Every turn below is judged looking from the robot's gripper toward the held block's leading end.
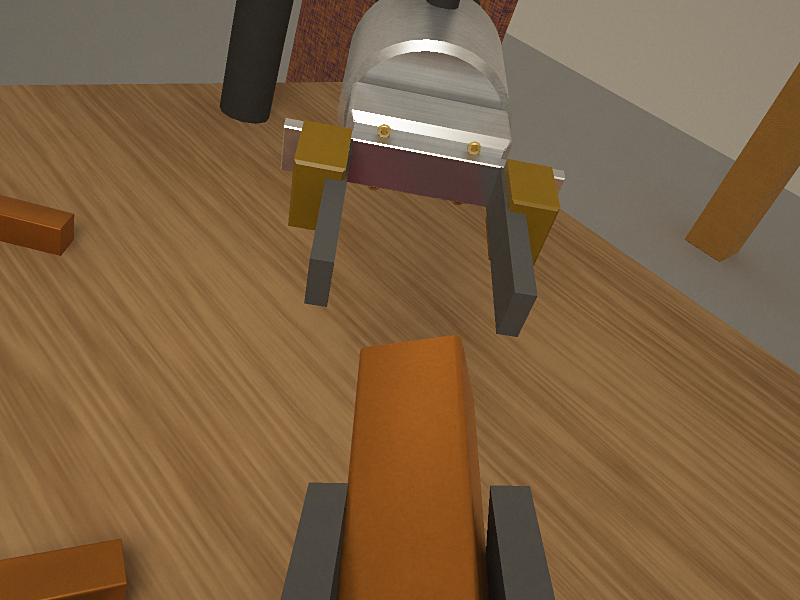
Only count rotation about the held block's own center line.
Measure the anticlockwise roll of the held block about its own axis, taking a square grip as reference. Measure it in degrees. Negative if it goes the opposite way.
11

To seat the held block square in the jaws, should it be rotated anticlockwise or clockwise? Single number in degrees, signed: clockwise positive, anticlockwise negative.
11
